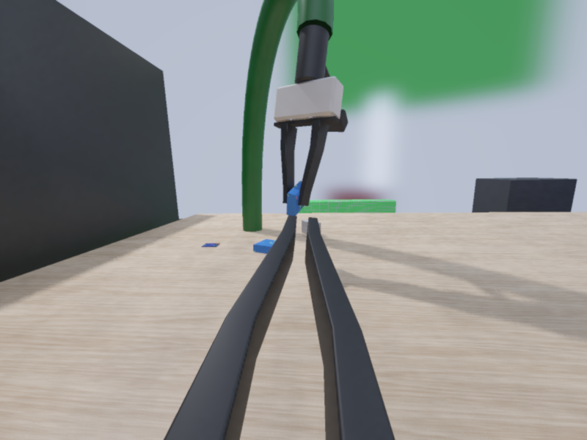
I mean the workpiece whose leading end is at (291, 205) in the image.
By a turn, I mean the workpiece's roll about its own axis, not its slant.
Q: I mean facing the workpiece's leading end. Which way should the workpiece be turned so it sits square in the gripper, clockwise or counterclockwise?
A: Counterclockwise

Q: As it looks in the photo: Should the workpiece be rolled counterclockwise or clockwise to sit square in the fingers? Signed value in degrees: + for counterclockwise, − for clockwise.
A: 17

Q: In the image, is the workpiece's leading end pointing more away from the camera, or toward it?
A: Toward
